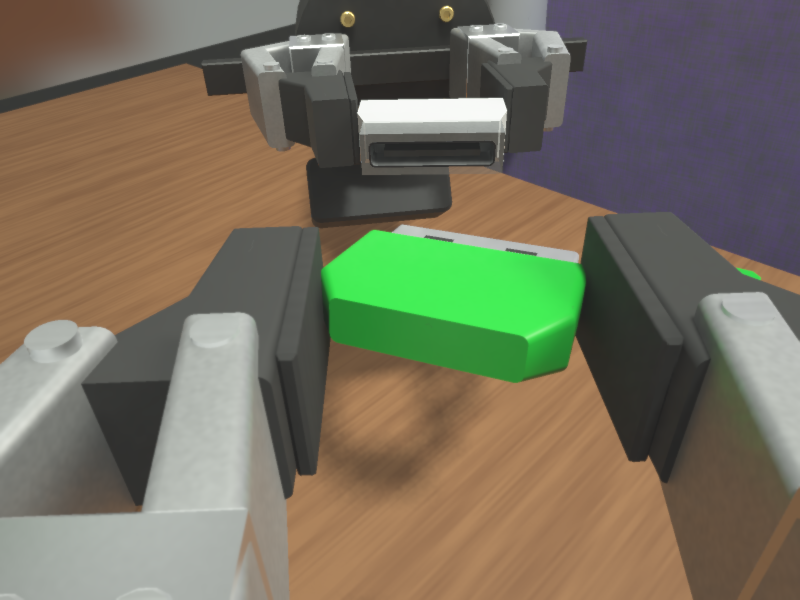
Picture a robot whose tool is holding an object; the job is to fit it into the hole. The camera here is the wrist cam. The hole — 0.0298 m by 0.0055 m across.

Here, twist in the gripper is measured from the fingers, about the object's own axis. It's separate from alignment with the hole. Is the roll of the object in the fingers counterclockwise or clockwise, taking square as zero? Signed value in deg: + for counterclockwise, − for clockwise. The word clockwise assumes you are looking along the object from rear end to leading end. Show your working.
Across its leading end, its midline runs from (398, 238) to (577, 267)
Square in the fingers, that would run from (398, 243) to (578, 261)
So it's rolled about 4° clockwise
Answer: -4
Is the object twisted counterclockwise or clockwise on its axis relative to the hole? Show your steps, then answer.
Across its leading end, its midline runs from (398, 238) to (577, 267)
Matched to the hole, that would run from (398, 240) to (577, 264)
So it's rolled about 2° clockwise
Answer: clockwise
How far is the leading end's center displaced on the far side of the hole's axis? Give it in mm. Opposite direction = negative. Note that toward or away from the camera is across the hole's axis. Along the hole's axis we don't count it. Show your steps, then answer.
Leading end at (483, 252), hole at (431, 154)
Gap along the axis ≈ 56.2 mm
Pushed straight in, it lands at (466, 131)
Its miss has a component of 19.3 px towards the camera
Scale that way ≈ 4.03 px/mm
Offset = 19.3 / 4.03 = 4.8 mm
Answer: -4.8
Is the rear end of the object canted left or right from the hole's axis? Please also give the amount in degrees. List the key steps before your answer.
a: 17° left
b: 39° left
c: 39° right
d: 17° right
Leading end at (483, 252)
30 mm back along its center line: (424, 337)
If it were straight, that would be at (502, 379)
The difference has a component of 74.9 px left
At about 8.44 px/mm, that's 74.9 / 8.44 = 8.9 mm
Its rear end leans asin(8.9 / 30) = 17° that way, so its leading end points right
Answer: a
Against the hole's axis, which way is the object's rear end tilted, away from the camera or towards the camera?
towards
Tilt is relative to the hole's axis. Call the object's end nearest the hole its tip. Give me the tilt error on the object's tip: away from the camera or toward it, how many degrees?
Away from the camera, 11°
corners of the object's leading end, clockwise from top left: (398, 223), (580, 251), (574, 282), (397, 252)
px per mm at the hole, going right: 4.1
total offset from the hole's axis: 9.8 mm
